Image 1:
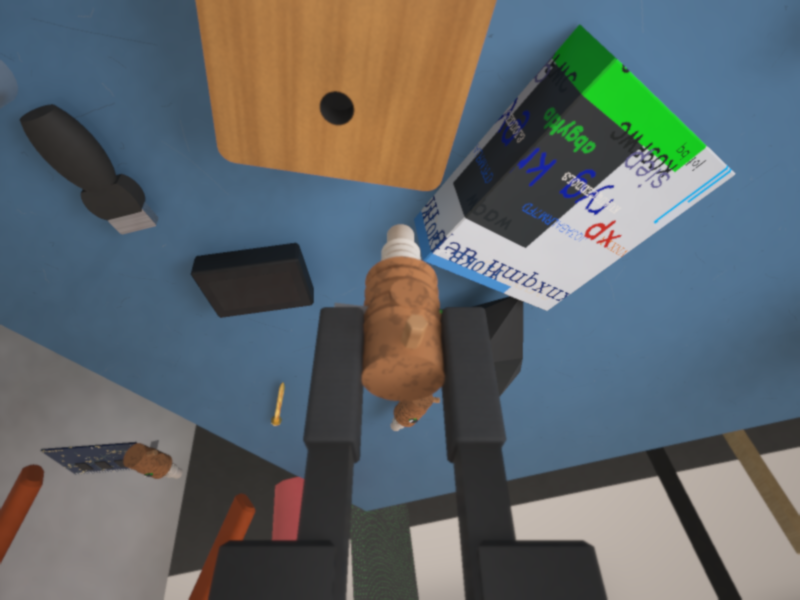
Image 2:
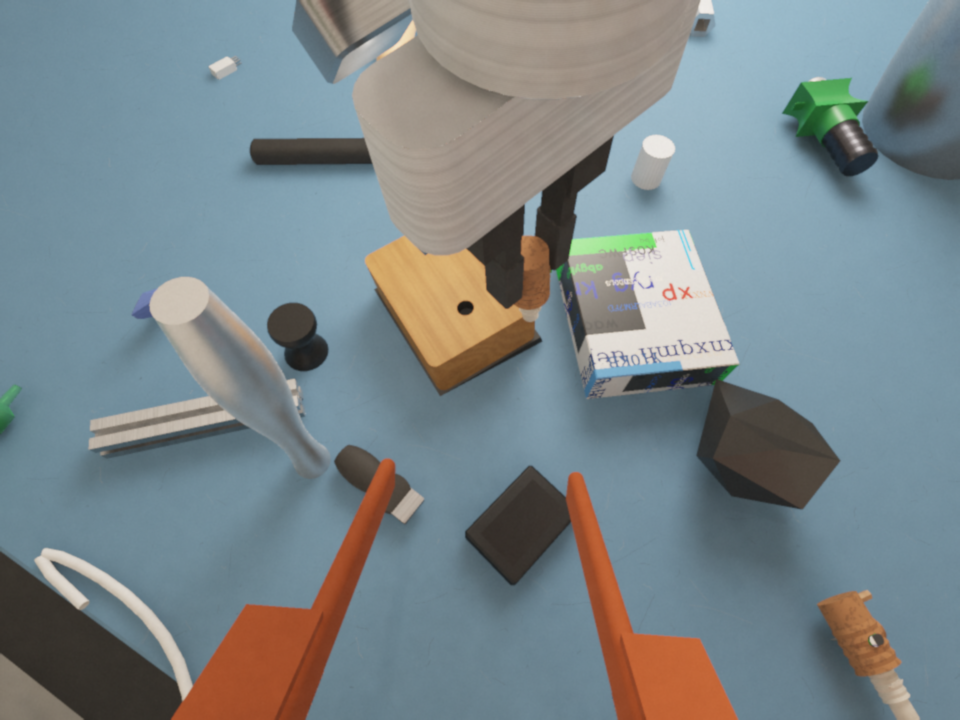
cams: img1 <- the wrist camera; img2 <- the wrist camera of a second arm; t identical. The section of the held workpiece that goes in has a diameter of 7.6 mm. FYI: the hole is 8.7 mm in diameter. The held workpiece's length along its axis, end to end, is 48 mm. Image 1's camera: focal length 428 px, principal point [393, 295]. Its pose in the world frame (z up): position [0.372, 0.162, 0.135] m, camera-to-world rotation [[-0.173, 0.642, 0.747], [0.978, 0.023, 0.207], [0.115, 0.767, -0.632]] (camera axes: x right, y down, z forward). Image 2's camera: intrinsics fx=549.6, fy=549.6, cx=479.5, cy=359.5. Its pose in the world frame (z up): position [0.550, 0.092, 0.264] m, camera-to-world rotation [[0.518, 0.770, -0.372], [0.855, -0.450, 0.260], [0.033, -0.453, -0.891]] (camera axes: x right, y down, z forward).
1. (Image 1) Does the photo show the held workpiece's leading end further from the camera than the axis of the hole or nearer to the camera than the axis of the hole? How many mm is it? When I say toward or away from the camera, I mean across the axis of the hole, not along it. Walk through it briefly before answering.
Image 1: leading end at [400, 234], hole at [337, 108]
Image 2: leading end at [530, 315], hole at [465, 307]
Let g be the gap along the axis, d the offset away from image 1's camera, and s the offset to the right in image 1
s ≈ 18.6 mm
In image 1 it looks 27.7 mm out along the axis: 0.45 g + 0.88 d - 0.16 s = 27.7
In image 2 it looks -9.0 mm out along the axis: 0.49 g - 0.78 d + 0.38 s = -9.0
Solving: g = 12.5 mm, d = 28.5 mm
=> 28.5 mm further
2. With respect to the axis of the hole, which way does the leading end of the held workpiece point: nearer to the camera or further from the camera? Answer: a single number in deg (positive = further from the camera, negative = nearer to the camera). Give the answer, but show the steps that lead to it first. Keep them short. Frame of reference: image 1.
If it were straight, the held workpiece would be seen about 41° from end-on
It's seen about 38° from end-on
Its tail end leans 41 - 38 = 3° nearer to the camera, so its leading end points further from the camera
=> 3
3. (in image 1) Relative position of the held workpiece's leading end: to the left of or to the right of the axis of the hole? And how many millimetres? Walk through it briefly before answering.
Leading end at [400, 234], hole at [337, 108]
Gap along the axis ≈ 12.6 mm
Pushed straight in, it lands at [399, 206]
Its miss has a component of 67.9 px to the right
Scale that way ≈ 3.65 px/mm
Offset = 67.9 / 3.65 = 18.6 mm
=> 18.6 mm right
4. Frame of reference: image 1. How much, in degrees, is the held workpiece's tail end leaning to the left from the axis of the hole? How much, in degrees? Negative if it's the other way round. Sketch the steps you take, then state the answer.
Leading end at [400, 234]
30 mm back along its center line: [401, 314]
If it were straight, that would be at [401, 319]
The difference has a component of 0.7 px to the left
At about 4.25 px/mm, that's 0.7 / 4.25 = 0.2 mm
Its tail end leans asin(0.2 / 30) = 0° that way
=> 0
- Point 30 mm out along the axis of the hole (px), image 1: [324, 179]
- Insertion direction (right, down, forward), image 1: [0.00, -0.76, 0.65]
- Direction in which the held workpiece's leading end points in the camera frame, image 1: [0.00, -0.72, 0.70]
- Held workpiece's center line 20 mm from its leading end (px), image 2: [529, 291]
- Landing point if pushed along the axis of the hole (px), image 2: [529, 327]
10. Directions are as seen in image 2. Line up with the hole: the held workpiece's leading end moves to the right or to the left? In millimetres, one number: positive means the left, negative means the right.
31.0
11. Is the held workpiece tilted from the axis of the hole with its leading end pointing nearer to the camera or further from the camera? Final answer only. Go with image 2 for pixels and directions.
Nearer
